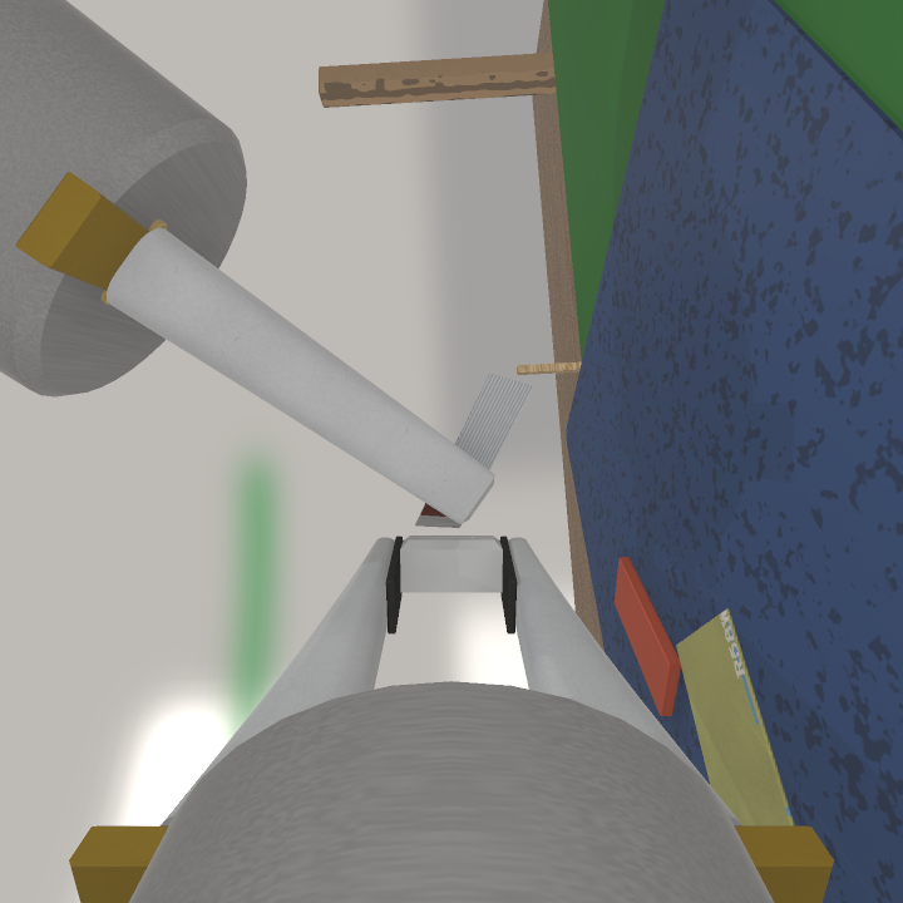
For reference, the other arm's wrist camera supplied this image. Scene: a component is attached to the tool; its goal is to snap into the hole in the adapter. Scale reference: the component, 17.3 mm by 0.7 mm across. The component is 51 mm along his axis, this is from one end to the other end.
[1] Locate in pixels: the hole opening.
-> [446, 537]

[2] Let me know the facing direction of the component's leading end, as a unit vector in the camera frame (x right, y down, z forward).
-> [-0.42, 0.84, 0.34]

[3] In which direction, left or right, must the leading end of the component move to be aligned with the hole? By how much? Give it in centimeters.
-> right, 0.27 cm

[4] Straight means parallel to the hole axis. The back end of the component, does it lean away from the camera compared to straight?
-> No

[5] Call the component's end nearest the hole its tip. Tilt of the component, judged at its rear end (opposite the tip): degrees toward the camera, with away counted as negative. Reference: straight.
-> 15.7°

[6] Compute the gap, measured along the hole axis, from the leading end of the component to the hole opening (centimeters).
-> 0.43 cm

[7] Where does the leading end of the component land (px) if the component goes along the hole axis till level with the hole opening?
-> [438, 539]

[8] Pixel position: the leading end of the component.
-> [438, 526]

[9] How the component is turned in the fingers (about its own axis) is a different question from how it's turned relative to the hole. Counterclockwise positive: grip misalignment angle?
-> +29.7°

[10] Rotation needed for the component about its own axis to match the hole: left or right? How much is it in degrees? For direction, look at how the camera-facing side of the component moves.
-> left, 36.1°

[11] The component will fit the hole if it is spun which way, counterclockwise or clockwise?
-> clockwise

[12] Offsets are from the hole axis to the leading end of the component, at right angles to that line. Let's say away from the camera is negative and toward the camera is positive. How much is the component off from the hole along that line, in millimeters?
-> +2.2 mm

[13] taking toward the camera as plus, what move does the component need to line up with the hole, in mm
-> -2.2 mm

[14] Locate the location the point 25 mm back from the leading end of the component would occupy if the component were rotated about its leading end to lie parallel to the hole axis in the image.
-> [437, 446]
